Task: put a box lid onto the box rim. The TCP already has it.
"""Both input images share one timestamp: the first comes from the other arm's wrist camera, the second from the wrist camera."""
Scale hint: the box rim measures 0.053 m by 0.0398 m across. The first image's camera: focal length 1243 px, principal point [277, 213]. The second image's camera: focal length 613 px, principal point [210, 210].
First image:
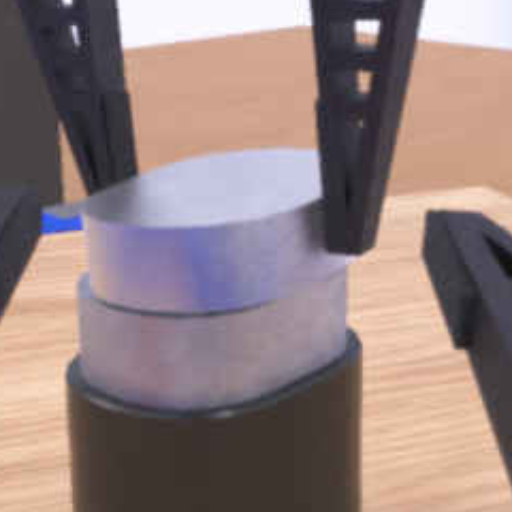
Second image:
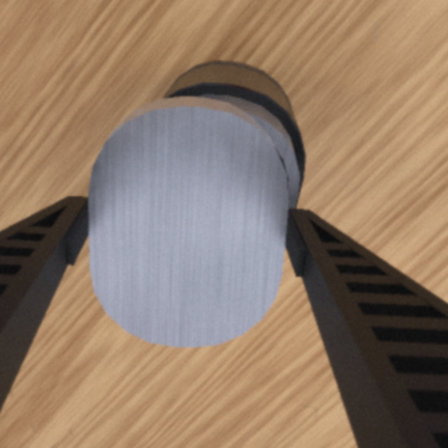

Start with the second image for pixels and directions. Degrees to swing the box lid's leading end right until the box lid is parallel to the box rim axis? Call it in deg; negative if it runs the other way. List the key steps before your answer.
Leading end at [188, 213]
10 mm back along its center line: [188, 227]
If it were straight, that would be at [184, 228]
The difference has a component of 2.9 px right
At about 4.4 px/mm, that's 2.9 / 4.4 = 0.7 mm
Its back end leans asin(0.7 / 10) = 4° that way, so its leading end points left
Answer: 4
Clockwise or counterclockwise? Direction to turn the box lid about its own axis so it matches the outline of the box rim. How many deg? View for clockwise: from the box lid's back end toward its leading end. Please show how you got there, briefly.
Across its leading end, its midline runs from [99, 210] to [277, 216]
Matched to the box rim, that would run from [100, 197] to [275, 229]
So it's rolled about 9° counterclockwise
Answer: clockwise, 9 deg
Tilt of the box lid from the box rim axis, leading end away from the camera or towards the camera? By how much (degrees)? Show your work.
If it were straight, the box lid would be seen about 21° from end-on
It's seen about 19° from end-on
Its back end leans 21 - 19 = 2° towards the camera, so its leading end points away from the camera
Answer: away, 2 deg
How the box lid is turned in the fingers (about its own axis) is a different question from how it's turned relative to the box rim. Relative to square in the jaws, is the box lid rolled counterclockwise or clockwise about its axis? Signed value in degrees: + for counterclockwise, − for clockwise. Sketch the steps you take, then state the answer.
Across its leading end, its midline runs from [99, 210] to [277, 216]
Square in the fingers, that would run from [99, 208] to [277, 218]
So it's rolled about 1° counterclockwise
Answer: 1
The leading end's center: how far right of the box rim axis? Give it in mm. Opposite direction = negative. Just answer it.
-5.2
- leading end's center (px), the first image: [236, 260]
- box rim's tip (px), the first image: [215, 269]
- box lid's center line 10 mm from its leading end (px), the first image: [231, 207]
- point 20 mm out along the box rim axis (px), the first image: [212, 165]
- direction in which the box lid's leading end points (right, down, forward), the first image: [0.08, 0.96, 0.25]
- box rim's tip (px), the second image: [210, 213]
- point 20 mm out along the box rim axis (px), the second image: [205, 245]
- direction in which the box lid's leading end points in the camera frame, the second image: [-0.01, -0.32, 0.95]
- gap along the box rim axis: 2.8 mm
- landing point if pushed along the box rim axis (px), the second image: [189, 209]
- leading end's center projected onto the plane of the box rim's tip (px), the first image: [236, 275]
